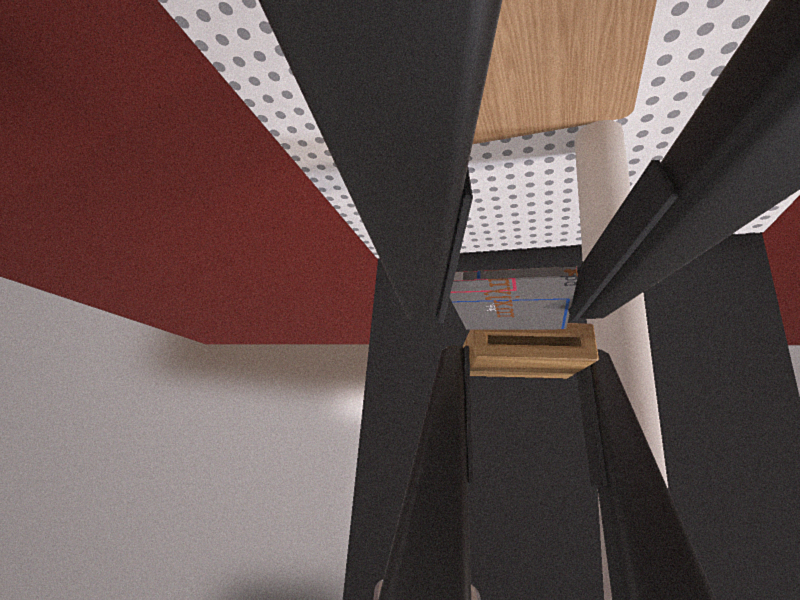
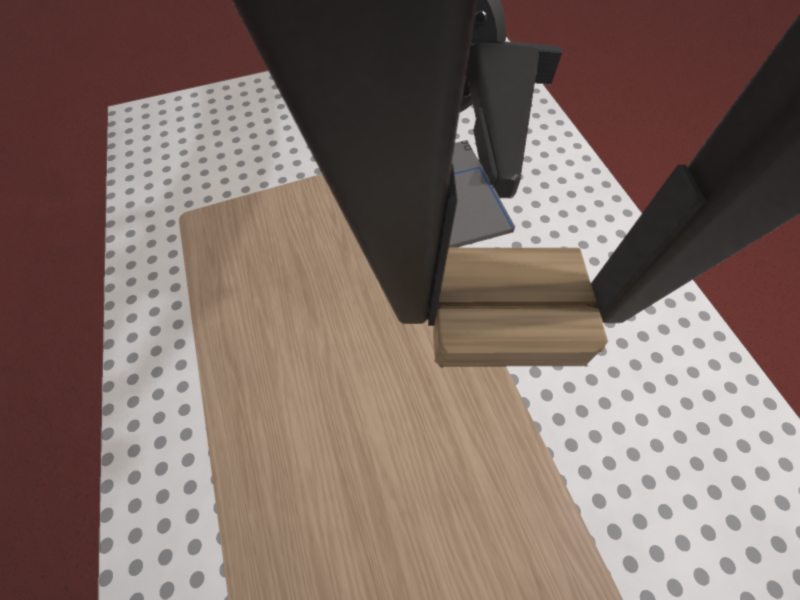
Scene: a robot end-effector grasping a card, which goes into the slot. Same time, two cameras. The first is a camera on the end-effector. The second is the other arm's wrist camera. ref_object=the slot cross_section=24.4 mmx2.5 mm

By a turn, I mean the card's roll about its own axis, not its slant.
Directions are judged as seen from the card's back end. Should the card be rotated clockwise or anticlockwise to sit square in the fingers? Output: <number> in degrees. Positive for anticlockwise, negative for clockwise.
6.3
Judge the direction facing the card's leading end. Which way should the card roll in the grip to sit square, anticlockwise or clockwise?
clockwise
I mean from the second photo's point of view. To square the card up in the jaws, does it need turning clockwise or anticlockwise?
clockwise
